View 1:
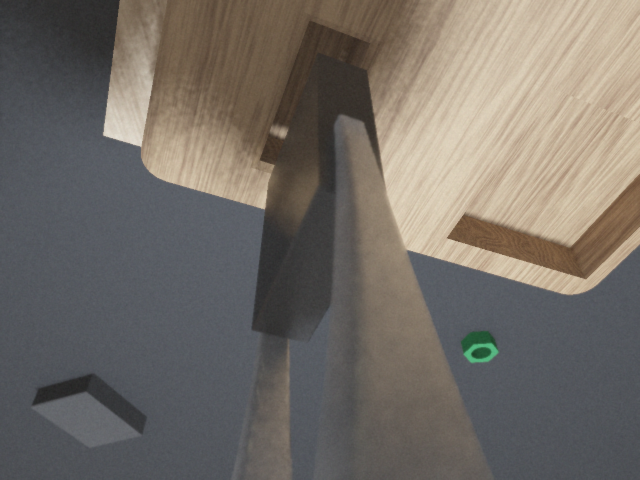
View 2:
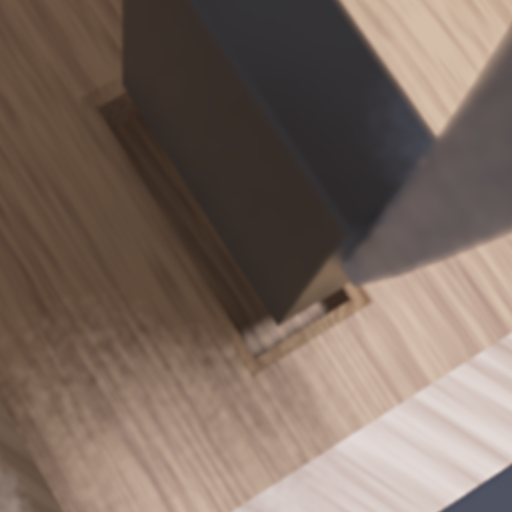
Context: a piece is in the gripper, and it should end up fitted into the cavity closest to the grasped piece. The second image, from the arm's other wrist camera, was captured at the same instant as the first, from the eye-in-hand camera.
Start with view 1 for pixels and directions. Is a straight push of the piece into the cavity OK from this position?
Yes. It's lined up and straight, so guide it straight in.
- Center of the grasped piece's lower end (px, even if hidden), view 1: [313, 129]
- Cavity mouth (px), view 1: [310, 110]
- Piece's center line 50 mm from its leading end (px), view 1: [312, 262]
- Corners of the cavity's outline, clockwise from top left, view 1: [309, 23], [371, 46], [311, 180], [258, 164]
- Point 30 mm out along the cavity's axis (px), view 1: [309, 173]
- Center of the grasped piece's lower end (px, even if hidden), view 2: [236, 180]
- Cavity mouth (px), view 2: [222, 198]
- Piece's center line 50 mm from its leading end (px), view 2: [281, 43]
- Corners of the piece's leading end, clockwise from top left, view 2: [127, 87], [197, 48], [350, 278], [278, 322]
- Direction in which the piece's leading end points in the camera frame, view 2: [-0.02, 0.30, 0.96]
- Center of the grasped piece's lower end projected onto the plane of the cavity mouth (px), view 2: [230, 197]
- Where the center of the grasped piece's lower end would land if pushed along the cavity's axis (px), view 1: [313, 113]
